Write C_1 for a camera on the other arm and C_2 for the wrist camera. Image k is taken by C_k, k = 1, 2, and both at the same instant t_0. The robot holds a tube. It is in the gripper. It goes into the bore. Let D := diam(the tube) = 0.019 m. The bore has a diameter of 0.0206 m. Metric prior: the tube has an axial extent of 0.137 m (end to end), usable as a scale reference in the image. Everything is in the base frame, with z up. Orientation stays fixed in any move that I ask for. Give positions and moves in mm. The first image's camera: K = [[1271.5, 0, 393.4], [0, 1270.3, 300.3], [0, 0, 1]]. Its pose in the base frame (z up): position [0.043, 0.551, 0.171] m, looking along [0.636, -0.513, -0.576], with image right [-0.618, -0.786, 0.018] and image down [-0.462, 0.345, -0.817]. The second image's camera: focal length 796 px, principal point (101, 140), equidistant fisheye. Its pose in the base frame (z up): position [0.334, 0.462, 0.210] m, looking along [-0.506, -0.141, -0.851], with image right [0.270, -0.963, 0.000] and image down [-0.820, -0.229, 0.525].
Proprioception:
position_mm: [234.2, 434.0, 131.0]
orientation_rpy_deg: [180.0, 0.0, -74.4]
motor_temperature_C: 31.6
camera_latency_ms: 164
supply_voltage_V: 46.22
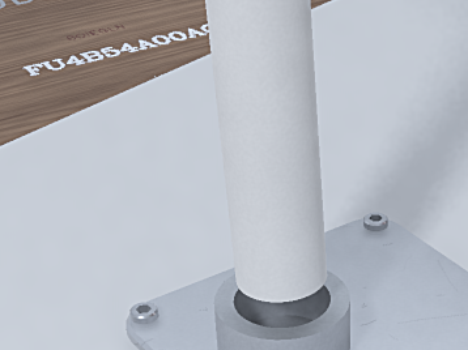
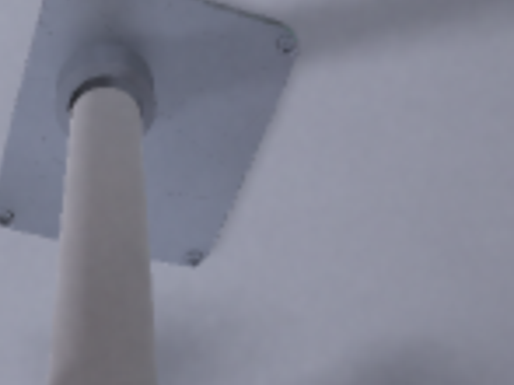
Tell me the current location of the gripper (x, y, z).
[234.2, 434.0, 131.0]

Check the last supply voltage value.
46.22 V

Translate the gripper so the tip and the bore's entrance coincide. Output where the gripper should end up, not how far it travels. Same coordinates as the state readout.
[234.2, 434.1, 125.3]

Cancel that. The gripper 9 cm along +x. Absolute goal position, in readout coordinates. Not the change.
[324.2, 434.0, 131.0]
